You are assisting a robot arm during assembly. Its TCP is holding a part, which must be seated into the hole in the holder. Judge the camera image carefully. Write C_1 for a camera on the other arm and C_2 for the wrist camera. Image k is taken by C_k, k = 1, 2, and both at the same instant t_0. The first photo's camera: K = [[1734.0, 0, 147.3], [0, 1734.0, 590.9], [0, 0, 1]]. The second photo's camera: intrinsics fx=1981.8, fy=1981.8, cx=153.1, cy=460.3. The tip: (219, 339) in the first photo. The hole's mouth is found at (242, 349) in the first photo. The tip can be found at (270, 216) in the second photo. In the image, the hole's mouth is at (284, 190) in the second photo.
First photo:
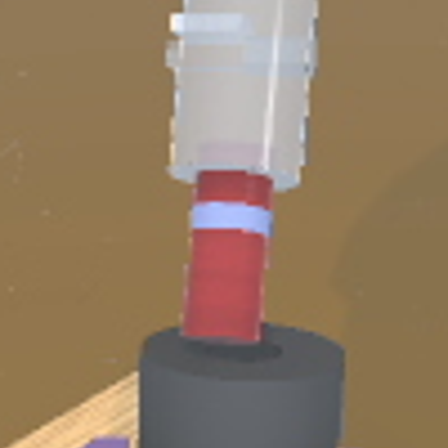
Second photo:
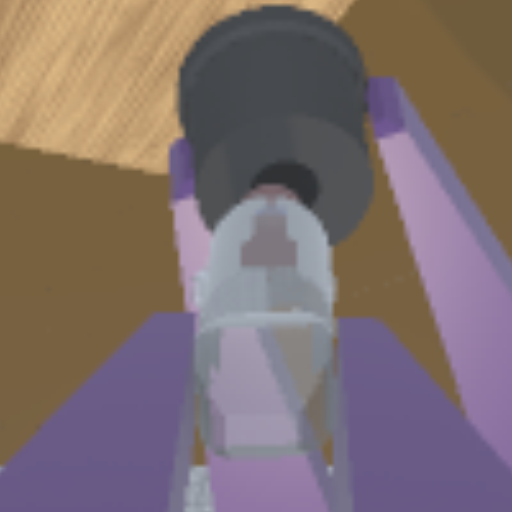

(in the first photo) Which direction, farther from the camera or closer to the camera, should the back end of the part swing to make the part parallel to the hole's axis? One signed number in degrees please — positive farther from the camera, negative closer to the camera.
-22
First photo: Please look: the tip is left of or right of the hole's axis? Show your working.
Tip at (219, 339), hole at (242, 349)
Gap along the axis ≈ 1.6 mm
Pushed straight in, it lands at (218, 354)
Its miss has a component of 23.6 px left
Scale that way ≈ 9.2 px/mm
Offset = 23.6 / 9.2 = 2.6 mm
Answer: Left
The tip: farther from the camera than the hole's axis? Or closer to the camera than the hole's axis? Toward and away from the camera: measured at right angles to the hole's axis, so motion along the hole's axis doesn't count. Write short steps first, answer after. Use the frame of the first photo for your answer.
The first photo: tip at (219, 339), hole at (242, 349)
The second photo: tip at (270, 216), hole at (284, 190)
Let g be the gap along the axis, d the offset away from the first photo's camera, and s the offset to the right in the first photo
s ≈ -2.6 mm
In the first photo it looks 1.0 mm out along the axis: 0.96 g + 0.29 d = 1.0
In the second photo it looks 2.9 mm out along the axis: 0.59 g - 0.79 d - 0.16 s = 2.9
Solving: g = 1.6 mm, d = -1.9 mm
Answer: Closer
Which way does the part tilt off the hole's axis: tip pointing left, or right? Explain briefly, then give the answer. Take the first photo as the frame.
Tip at (219, 339)
30 mm back along its center line: (244, 59)
If it were straight, that would be at (233, 51)
The difference has a component of 11.8 px right
At about 9.63 px/mm, that's 11.8 / 9.63 = 1.2 mm
Its back end leans asin(1.2 / 30) = 2° that way, so its tip points left
Answer: Left
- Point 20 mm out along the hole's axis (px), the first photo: (252, 165)
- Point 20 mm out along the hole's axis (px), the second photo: (297, 290)
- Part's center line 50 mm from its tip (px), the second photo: (266, 343)
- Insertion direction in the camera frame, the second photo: [-0.03, -0.69, 0.72]
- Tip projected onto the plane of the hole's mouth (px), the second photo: (269, 208)
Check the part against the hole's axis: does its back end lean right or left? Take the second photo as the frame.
Left
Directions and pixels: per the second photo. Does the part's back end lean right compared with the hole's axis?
No
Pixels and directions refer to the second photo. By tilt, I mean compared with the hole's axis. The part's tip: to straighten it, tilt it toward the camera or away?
Toward, by 22°.
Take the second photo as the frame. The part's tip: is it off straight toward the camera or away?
Away, by 22°.
